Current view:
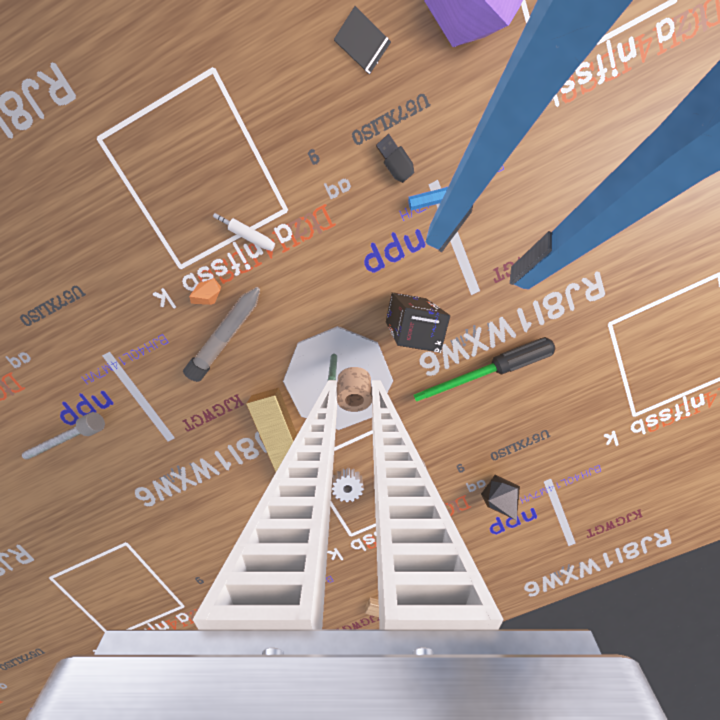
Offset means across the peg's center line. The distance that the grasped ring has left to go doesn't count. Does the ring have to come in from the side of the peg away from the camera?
No

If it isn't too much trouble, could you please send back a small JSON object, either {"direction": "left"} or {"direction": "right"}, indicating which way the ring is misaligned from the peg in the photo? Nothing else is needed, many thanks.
{"direction": "right"}

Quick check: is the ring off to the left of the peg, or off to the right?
It's off to the right.

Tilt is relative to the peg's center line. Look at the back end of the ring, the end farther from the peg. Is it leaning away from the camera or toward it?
Away

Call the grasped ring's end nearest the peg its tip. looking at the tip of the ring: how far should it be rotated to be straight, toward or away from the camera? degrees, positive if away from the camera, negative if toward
+23°

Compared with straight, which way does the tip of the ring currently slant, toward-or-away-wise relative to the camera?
Toward the camera
